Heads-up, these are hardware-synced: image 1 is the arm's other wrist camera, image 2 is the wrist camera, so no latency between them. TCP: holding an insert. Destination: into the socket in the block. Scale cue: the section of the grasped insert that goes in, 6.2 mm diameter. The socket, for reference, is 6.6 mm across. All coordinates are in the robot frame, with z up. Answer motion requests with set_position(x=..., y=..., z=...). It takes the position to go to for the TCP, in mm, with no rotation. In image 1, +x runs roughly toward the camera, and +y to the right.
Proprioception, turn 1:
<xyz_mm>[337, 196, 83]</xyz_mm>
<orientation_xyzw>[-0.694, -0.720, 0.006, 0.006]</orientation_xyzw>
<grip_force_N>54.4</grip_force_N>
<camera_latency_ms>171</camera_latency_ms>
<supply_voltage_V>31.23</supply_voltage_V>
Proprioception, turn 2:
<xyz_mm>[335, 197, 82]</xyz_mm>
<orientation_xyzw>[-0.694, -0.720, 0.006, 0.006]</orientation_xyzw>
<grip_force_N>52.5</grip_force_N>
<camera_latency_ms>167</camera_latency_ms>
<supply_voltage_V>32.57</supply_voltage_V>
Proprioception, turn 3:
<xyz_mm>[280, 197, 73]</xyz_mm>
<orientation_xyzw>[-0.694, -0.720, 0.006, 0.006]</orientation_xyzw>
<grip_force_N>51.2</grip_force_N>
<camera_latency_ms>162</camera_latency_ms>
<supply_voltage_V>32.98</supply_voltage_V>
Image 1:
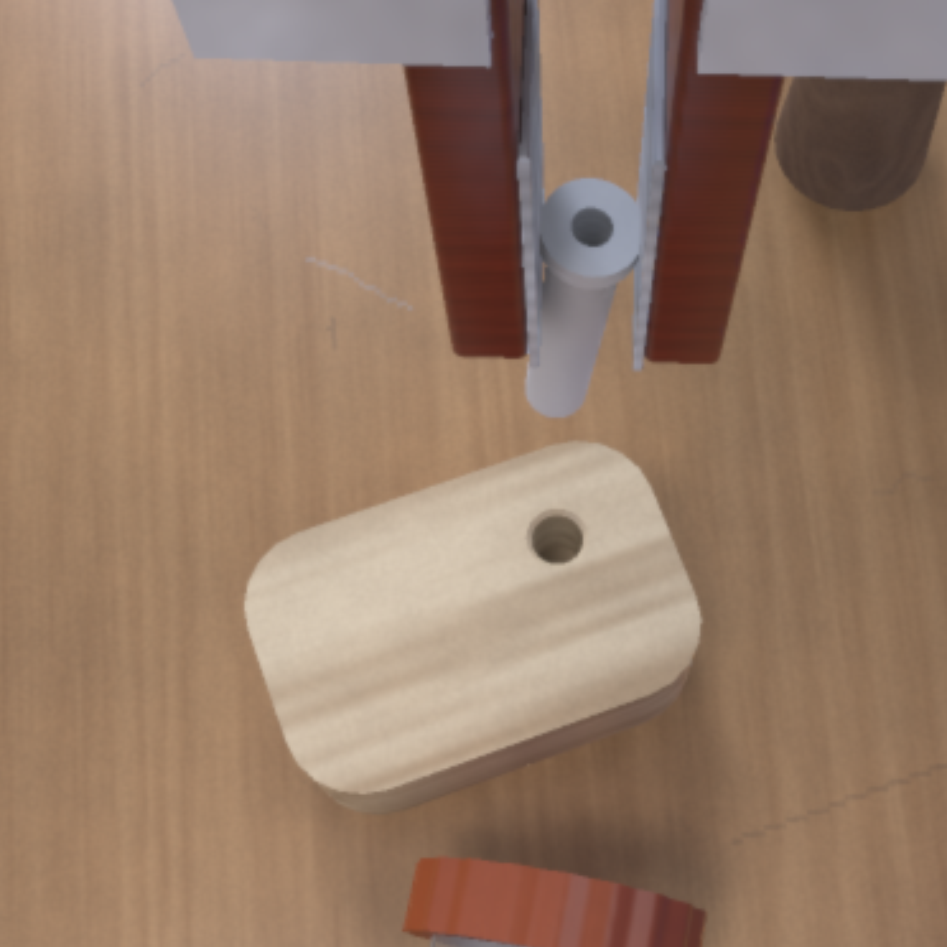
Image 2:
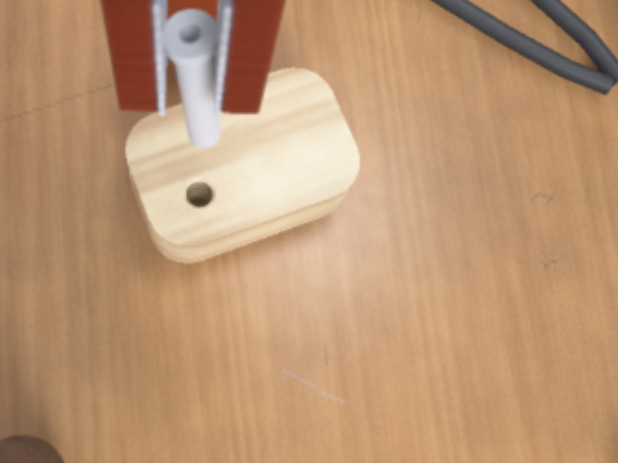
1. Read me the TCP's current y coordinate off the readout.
197 mm

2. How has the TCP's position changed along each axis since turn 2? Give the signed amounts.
[-55, 0, -9]

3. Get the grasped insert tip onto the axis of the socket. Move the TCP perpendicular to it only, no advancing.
set_position(x=282, y=197, z=73)
